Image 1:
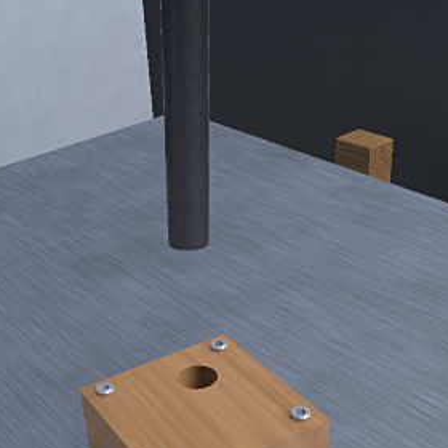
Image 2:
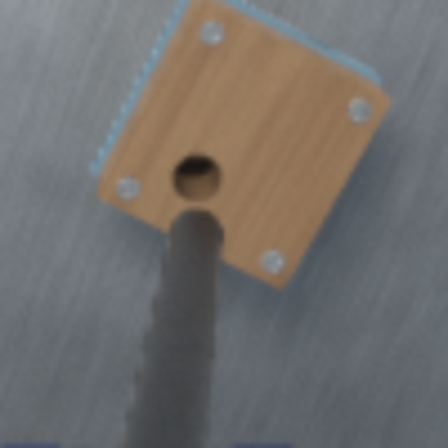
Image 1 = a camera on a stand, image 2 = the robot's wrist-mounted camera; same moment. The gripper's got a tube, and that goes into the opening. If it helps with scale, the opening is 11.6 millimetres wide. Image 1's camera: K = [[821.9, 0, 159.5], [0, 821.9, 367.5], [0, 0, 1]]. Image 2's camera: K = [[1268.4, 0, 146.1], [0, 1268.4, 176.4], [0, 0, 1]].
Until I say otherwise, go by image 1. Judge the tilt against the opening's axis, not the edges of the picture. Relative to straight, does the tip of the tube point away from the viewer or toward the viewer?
toward
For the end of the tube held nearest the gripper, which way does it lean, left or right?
right
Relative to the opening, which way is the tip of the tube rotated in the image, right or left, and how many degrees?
Left, 2.9 degrees
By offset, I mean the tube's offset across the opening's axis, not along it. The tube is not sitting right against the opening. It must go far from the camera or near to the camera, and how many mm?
Near to the camera, by 2.0 mm.
